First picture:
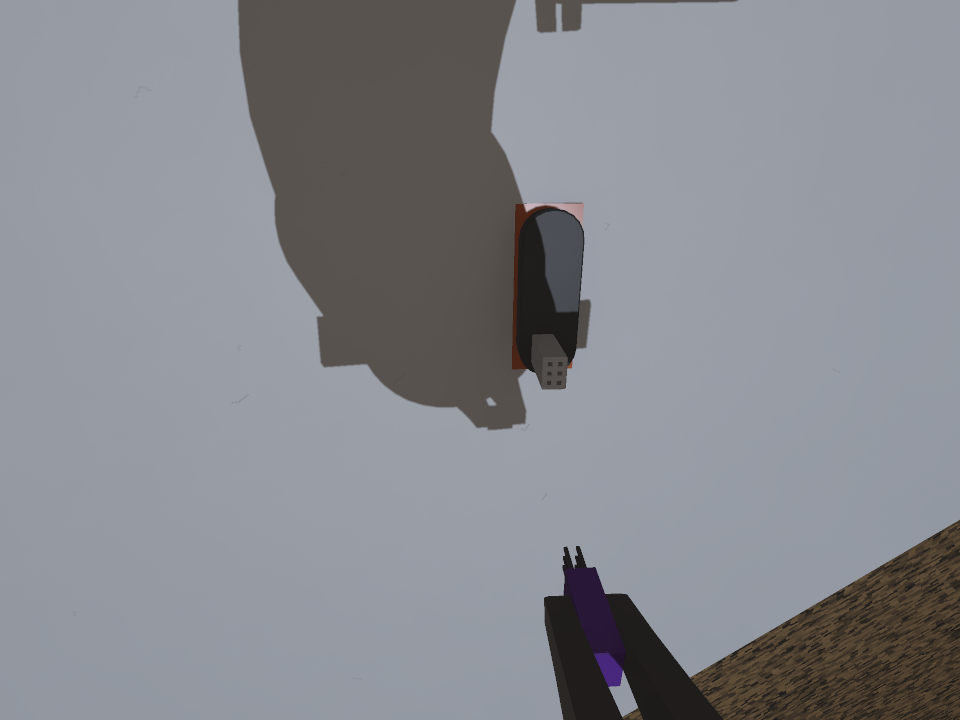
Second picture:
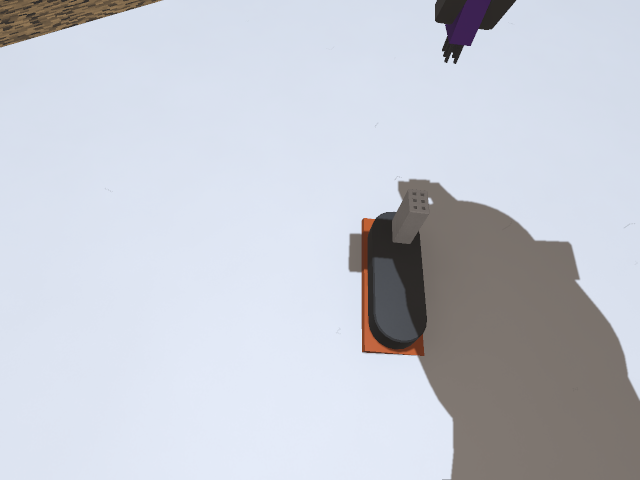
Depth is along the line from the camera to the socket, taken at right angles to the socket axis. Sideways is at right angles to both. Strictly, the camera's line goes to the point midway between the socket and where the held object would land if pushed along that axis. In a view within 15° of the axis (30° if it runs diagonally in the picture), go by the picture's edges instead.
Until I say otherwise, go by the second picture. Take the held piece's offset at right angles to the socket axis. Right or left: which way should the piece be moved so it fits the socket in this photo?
right
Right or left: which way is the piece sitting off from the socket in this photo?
left
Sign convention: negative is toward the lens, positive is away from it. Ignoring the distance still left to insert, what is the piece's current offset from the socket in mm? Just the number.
37
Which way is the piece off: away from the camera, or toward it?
away
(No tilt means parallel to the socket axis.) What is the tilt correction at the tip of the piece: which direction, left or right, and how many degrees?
Left, 2°
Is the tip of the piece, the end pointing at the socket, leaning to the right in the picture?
Yes
